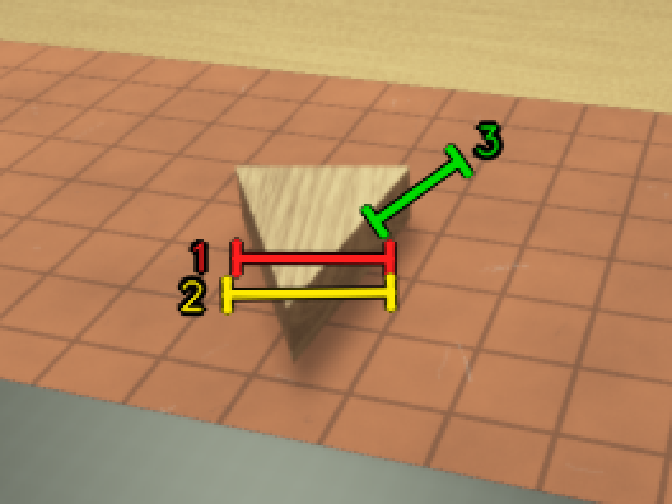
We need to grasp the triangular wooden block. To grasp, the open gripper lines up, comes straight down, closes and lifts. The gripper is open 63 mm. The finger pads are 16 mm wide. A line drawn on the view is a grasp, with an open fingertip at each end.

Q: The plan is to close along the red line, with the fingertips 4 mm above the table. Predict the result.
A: It's held firmly, and lifts cleanly.
